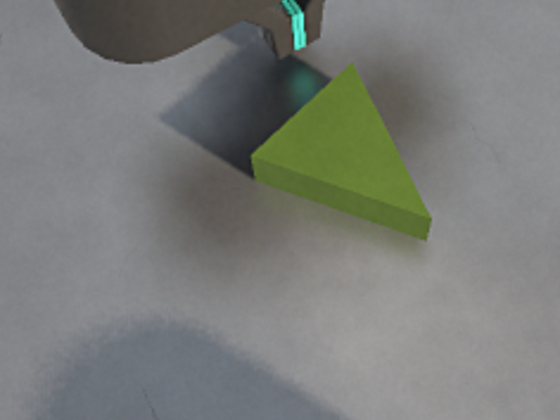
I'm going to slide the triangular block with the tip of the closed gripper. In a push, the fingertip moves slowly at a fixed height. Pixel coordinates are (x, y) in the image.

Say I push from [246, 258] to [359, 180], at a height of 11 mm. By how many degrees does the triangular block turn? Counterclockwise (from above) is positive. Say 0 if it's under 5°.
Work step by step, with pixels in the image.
In the image, it goes mostly right.
The center of mass is at [344, 157].
The push's line passes below the center of mass.
Pushing right, below the center of mass, turns it counterclockwise.
Answer: 29
